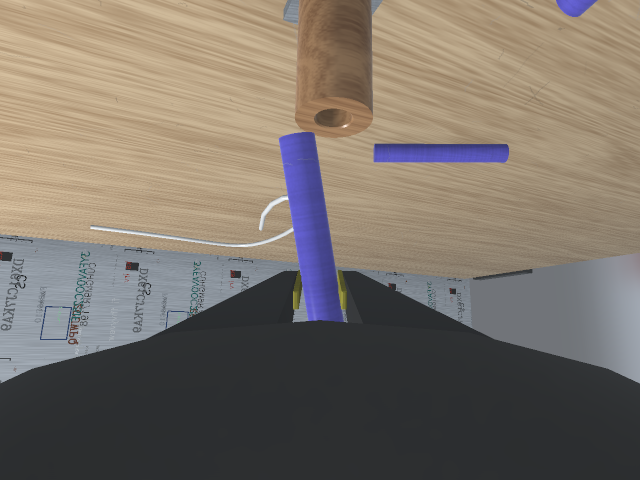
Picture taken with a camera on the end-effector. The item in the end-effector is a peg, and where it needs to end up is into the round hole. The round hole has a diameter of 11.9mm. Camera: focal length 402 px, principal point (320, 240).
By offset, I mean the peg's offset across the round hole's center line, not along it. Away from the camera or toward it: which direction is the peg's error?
Toward the camera.
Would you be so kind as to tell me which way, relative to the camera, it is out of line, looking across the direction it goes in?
Toward the camera
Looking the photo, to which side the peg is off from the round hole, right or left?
Left
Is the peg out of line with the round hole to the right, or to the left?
left
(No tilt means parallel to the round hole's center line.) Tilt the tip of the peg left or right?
Right
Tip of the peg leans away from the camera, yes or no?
No
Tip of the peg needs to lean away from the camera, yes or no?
Yes
